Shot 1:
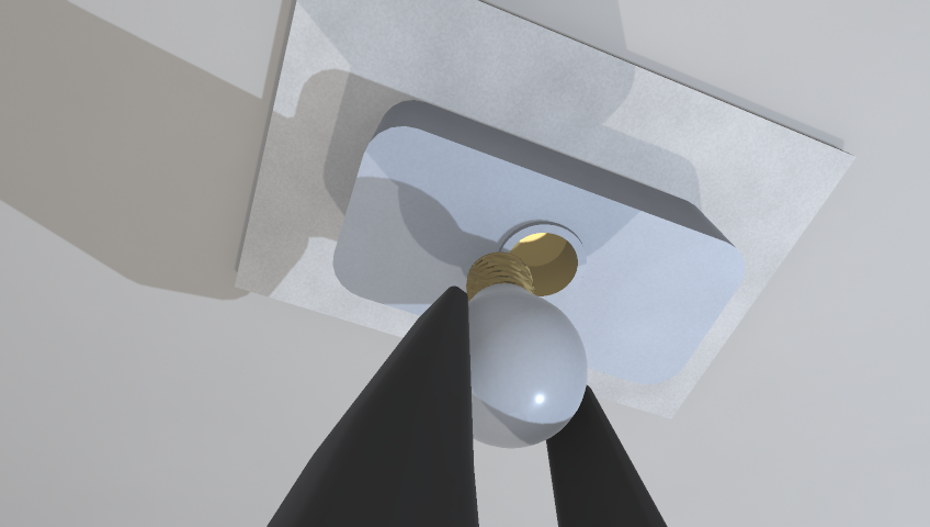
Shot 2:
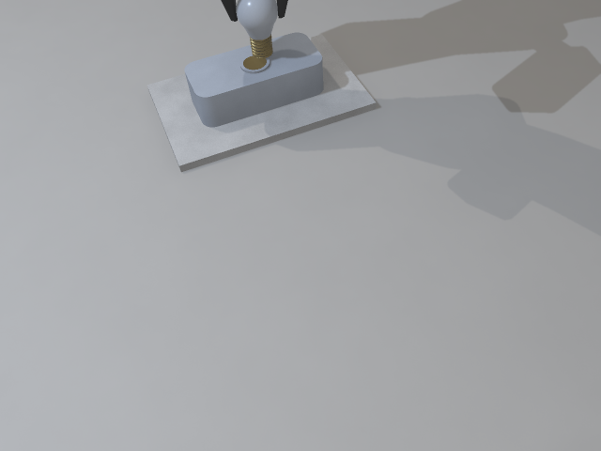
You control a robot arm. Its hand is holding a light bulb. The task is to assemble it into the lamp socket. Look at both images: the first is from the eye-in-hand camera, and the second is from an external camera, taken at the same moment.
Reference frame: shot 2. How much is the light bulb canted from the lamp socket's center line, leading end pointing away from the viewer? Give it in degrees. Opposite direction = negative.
0
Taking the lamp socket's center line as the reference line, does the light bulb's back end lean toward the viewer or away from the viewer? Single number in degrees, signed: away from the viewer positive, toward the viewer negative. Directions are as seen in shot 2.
0
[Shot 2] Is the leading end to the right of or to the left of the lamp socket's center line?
right
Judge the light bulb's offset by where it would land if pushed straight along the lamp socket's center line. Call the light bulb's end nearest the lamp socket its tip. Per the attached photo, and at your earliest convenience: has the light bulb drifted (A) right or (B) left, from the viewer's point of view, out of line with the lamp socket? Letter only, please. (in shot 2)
A
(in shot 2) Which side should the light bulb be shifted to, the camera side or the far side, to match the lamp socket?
The camera side, 9.1 mm.
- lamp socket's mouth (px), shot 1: [541, 265]
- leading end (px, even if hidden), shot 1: [498, 279]
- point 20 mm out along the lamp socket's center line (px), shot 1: [552, 306]
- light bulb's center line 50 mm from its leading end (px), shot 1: [514, 415]
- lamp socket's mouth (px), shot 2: [254, 62]
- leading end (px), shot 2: [262, 52]
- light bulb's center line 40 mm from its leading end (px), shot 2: [256, 5]
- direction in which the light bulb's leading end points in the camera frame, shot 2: [0.06, 0.63, 0.77]
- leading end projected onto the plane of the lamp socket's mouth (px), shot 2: [262, 54]
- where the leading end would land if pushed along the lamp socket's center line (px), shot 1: [498, 276]
